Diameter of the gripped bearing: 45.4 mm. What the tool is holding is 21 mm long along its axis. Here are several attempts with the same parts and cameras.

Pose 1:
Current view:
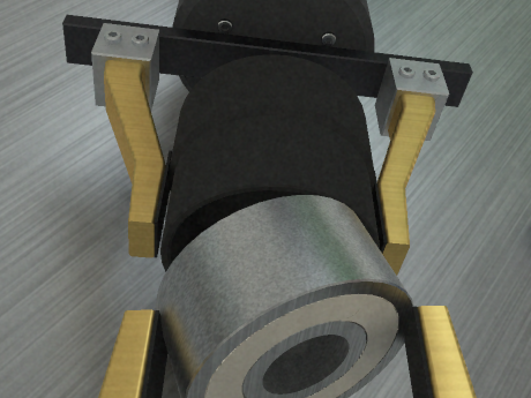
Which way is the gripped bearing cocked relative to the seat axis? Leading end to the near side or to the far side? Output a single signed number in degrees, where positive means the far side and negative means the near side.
2

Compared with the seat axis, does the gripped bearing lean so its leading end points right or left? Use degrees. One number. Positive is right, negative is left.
-22

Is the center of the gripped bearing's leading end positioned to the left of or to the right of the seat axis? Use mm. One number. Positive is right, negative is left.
-1.0

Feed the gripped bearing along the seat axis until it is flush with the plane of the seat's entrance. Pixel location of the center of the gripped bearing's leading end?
(267, 237)

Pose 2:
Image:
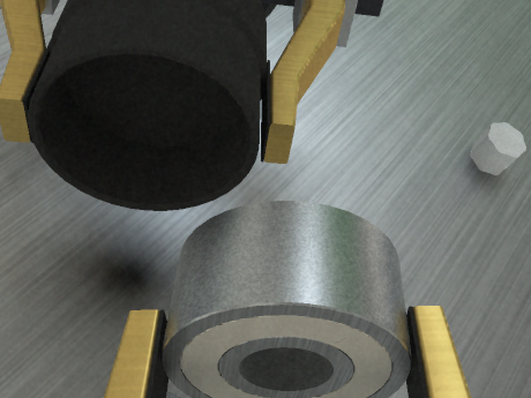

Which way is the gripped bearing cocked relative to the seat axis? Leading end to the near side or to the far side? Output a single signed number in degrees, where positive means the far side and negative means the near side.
-1

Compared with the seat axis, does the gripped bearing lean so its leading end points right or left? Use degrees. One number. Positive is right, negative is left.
3

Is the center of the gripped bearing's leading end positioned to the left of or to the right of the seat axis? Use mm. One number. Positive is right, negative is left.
32.4

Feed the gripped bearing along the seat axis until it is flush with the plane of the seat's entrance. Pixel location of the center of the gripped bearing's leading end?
(286, 179)

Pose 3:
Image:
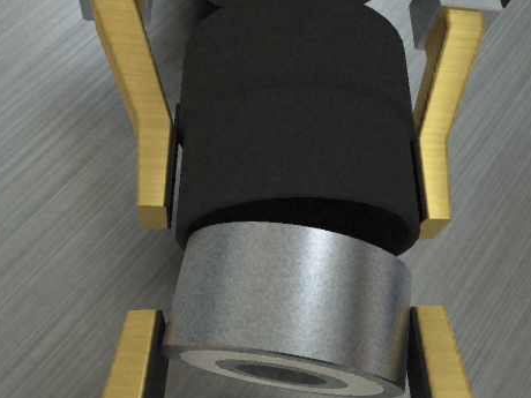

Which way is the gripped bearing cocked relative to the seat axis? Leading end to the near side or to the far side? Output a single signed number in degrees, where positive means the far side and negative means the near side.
0

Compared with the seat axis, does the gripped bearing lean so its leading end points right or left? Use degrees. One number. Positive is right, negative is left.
10

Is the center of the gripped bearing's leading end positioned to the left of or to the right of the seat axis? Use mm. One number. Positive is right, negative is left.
0.0

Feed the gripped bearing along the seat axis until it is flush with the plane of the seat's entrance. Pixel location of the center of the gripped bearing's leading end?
(297, 242)
